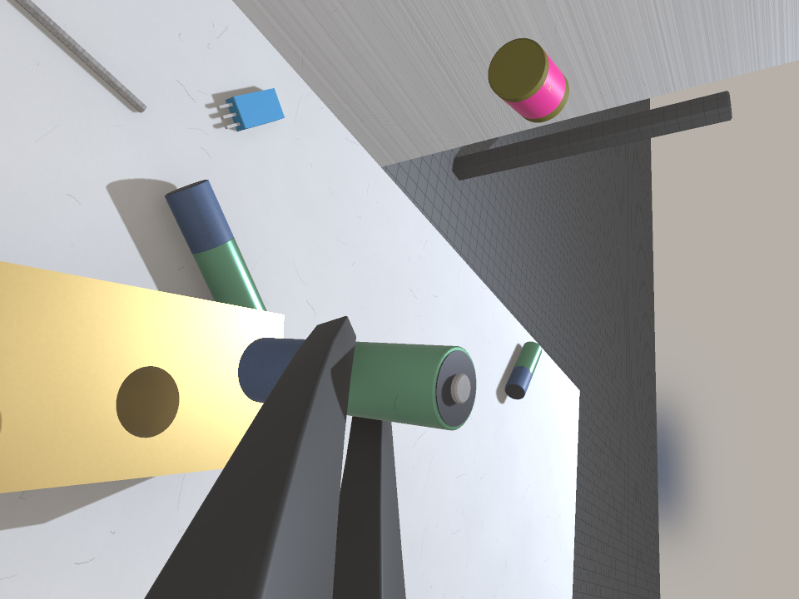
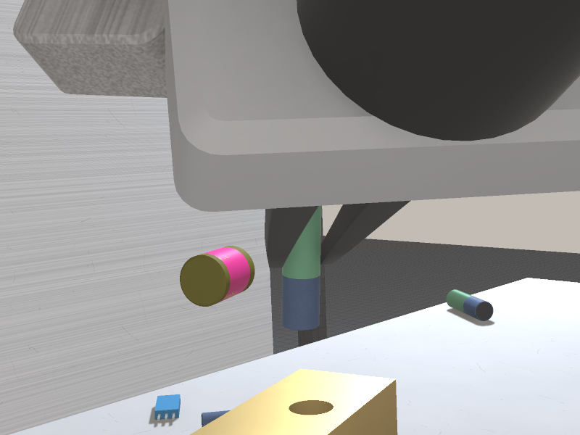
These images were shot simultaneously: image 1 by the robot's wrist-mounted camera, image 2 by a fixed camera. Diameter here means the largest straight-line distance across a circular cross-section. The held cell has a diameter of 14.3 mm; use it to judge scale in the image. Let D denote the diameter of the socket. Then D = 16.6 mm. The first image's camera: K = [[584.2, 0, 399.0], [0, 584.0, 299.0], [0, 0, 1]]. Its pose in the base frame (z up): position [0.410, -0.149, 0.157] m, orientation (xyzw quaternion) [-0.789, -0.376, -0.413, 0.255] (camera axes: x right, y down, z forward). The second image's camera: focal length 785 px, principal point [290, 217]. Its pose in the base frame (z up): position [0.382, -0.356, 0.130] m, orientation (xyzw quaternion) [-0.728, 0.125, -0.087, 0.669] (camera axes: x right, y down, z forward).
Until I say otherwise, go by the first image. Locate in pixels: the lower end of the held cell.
[263, 369]

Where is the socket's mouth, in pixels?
[149, 401]

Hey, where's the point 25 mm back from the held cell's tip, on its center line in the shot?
[347, 377]

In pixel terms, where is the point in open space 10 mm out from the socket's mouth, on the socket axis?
[176, 401]

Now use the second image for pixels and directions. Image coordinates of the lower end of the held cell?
[300, 324]

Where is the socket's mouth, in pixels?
[311, 407]

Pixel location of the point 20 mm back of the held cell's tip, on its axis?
[301, 273]

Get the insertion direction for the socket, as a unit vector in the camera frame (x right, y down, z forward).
[0.04, 1.00, 0.09]

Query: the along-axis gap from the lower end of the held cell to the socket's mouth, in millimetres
28.8

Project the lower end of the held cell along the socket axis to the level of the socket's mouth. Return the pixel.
[303, 398]

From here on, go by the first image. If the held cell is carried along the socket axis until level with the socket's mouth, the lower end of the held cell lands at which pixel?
[179, 373]

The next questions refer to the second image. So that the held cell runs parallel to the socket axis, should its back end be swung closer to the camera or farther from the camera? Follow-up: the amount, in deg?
6° farther

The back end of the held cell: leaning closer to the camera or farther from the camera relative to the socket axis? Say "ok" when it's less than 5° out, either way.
closer

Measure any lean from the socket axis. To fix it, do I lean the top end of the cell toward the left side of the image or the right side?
Left side

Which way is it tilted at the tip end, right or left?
left

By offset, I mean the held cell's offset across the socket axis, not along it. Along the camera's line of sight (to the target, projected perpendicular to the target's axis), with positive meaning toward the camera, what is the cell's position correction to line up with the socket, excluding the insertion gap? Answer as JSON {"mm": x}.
{"mm": 10.1}
